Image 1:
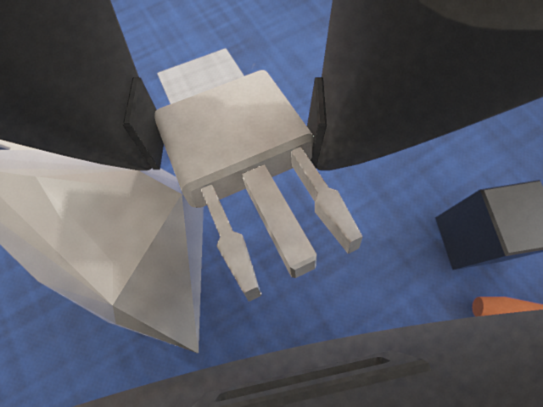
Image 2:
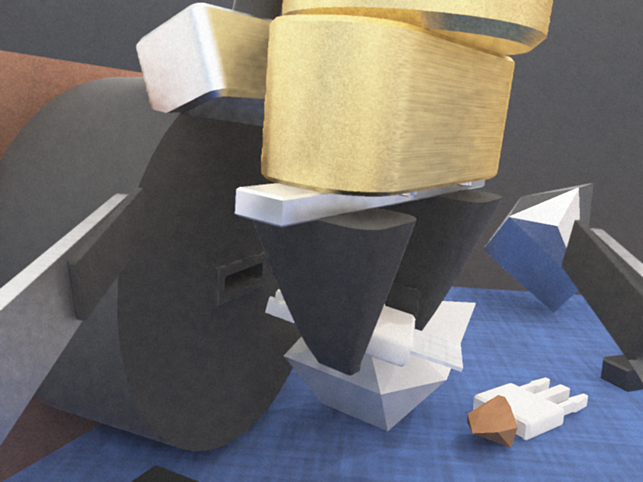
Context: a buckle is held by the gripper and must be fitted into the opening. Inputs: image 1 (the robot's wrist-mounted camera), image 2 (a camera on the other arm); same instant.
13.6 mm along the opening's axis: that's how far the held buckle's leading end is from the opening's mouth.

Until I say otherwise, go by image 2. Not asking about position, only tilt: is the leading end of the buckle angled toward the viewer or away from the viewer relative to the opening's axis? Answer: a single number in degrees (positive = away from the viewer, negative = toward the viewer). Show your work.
If it were straight, the buckle would be seen about 63° from end-on
It's seen about 80° from end-on
Its back end leans 80 - 63 = 17° away from the viewer, so its leading end points toward the viewer
So: -17
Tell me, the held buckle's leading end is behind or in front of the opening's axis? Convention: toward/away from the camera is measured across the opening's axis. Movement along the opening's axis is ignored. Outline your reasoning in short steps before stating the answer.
Image 2: leading end at (276, 295), opening at (244, 277)
Image 1: leading end at (305, 269), opening at (302, 377)
Let g be the gap along the axis, d the offset away from image 2's camera, and s the offset downward in image 2
s ≈ 3.8 mm
In image 2 it looks 10.2 mm out along the axis: 0.86 g + 0.51 d - 0.01 s = 10.2
In image 1 it looks 3.8 mm across the axis (right is positive): -0.96 d + 0.28 s = 3.8
Solving: g = 13.6 mm, d = -2.8 mm
So: in front
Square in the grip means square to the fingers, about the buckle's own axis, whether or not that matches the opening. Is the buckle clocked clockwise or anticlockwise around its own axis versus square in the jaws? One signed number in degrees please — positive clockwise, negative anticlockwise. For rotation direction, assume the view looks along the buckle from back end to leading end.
6
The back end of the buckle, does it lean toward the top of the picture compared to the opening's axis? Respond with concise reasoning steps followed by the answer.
Leading end at (276, 295)
30 mm back along its center line: (371, 327)
If it were straight, that would be at (370, 312)
The difference has a component of 15.7 px toward the bottom of the picture
At about 3.51 px/mm, that's 15.7 / 3.51 = 4.5 mm
Its back end leans asin(4.5 / 30) = 9° that way, so its leading end points toward the top of the picture
So: no
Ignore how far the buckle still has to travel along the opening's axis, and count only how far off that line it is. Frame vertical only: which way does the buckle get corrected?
Toward the top
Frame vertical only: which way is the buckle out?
Toward the bottom
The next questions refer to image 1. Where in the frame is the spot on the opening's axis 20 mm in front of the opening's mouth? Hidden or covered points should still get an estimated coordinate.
(270, 229)
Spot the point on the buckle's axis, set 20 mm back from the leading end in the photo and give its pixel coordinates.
(253, 174)
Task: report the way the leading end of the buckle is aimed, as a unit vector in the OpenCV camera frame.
[0.41, 0.76, -0.51]
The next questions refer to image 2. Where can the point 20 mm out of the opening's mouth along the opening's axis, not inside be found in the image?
(301, 287)
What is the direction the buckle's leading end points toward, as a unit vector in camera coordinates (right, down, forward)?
[-0.95, -0.30, 0.12]
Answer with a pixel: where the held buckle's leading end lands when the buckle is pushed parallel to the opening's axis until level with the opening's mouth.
(237, 288)
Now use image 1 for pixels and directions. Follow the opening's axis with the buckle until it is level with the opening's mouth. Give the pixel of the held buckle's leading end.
(328, 367)
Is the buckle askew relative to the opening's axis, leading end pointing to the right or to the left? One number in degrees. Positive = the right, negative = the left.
14
